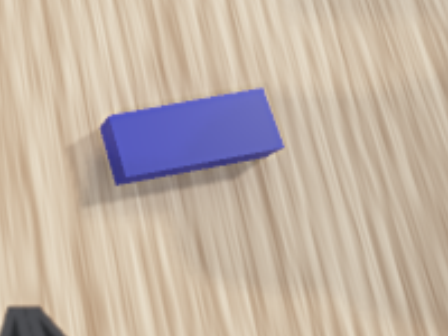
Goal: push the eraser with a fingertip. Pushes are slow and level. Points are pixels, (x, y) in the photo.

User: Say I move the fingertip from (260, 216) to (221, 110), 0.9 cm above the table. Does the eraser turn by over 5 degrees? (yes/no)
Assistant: yes

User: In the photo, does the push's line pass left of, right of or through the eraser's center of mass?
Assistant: Right of it

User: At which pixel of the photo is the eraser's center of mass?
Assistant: (188, 137)

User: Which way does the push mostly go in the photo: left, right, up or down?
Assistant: up
